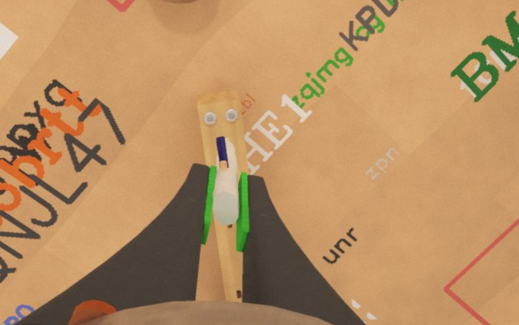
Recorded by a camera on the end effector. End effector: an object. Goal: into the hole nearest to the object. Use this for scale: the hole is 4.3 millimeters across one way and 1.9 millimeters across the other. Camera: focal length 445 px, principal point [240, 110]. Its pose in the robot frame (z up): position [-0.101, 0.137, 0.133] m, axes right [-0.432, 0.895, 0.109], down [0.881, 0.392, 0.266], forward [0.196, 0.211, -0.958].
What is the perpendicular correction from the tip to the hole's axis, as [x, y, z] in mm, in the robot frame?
[3.9, -1.5, 0.0]
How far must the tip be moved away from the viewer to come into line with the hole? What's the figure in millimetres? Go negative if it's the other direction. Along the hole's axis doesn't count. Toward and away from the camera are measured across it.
2
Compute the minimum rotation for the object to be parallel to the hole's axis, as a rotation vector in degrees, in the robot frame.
[-7, 2, 0]
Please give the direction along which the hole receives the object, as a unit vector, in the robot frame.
[0.00, 0.00, -1.00]
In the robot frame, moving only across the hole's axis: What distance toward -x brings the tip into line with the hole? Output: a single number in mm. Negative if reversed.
-4
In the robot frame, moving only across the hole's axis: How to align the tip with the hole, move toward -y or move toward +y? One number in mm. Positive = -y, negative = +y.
2
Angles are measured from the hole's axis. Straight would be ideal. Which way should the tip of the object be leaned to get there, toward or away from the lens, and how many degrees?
Toward the lens, 6°
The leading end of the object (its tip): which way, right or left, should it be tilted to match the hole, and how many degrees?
Left, 4°
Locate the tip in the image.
[227, 142]
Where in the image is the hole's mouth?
[219, 145]
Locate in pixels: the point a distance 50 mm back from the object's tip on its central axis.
[226, 190]
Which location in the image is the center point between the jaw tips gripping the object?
[226, 177]
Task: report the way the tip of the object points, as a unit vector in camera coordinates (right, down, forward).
[-0.02, -0.19, 0.98]
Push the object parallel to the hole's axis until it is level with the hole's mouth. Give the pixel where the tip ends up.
[226, 138]
